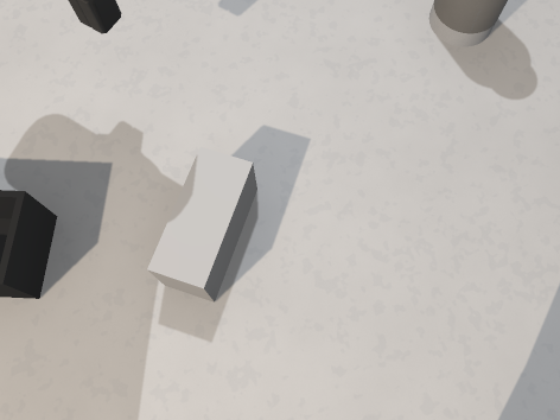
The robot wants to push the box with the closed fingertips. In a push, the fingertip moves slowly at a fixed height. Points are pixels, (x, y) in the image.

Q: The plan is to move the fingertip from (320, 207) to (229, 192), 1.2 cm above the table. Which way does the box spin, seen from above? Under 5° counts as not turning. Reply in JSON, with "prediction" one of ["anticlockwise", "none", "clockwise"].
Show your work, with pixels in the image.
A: In the image, it goes mostly left.
The center of mass is at (207, 225). Projected to the push's height, it's at (209, 230).
The push's line passes above the center of mass.
Pushing left, above the center of mass, turns it counterclockwise.
Answer: {"prediction": "anticlockwise"}
